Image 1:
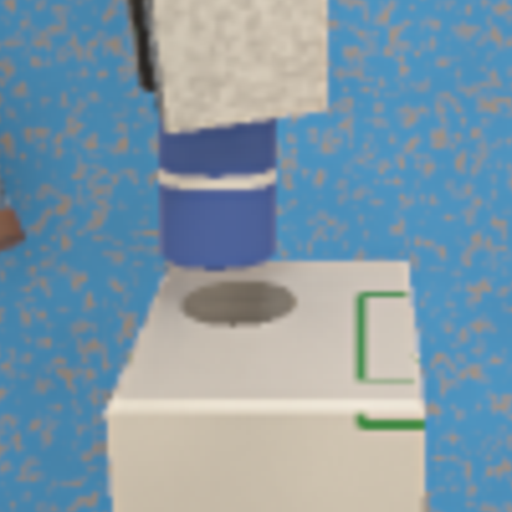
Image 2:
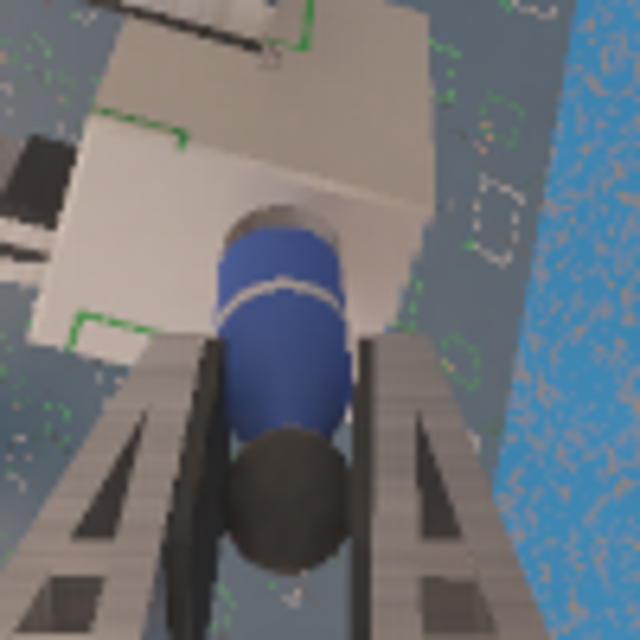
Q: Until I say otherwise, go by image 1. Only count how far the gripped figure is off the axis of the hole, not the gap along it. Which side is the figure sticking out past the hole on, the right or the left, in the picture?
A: left
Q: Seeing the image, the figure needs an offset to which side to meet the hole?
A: The right
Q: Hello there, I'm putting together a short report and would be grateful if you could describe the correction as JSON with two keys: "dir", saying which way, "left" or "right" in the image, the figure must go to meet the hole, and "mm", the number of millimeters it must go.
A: {"dir": "right", "mm": 2.1}
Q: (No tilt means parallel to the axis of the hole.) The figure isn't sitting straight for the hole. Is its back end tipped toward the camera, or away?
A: Away
